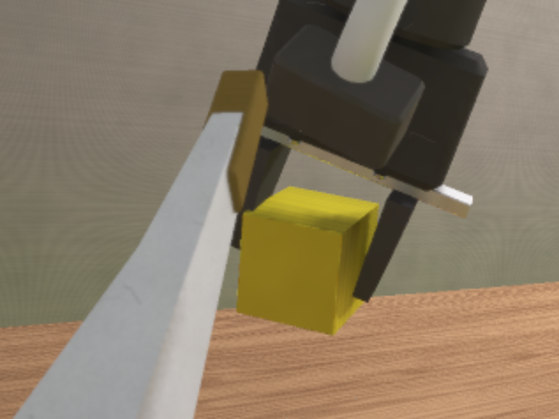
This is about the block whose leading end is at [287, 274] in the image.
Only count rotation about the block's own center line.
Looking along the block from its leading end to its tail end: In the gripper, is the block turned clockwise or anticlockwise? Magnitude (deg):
anticlockwise, 15 deg
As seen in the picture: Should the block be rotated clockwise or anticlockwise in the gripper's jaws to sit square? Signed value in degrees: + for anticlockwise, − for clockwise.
-15
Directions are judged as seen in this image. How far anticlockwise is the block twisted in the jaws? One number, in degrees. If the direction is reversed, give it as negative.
15
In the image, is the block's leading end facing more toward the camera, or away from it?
toward
